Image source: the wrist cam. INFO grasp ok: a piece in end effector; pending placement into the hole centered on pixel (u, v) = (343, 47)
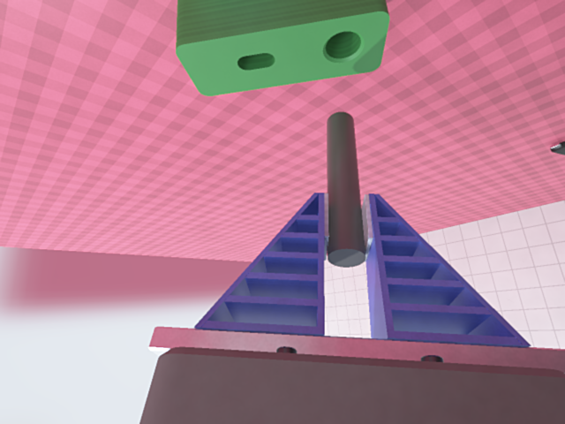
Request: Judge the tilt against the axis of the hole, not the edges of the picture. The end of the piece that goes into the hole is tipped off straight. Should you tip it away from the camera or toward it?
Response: toward
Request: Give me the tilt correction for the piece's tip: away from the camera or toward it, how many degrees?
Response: Toward the camera, 21.0°
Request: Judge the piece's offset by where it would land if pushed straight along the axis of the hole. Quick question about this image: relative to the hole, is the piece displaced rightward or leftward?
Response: It's displaced leftward.
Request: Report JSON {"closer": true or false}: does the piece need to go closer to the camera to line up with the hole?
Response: {"closer": true}
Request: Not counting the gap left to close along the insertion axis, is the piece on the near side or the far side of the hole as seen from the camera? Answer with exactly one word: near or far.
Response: far
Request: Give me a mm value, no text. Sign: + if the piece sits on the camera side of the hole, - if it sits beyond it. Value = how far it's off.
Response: -20
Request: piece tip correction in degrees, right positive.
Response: -3.1
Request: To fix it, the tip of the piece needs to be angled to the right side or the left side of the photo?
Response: It needs to be angled to the left side.
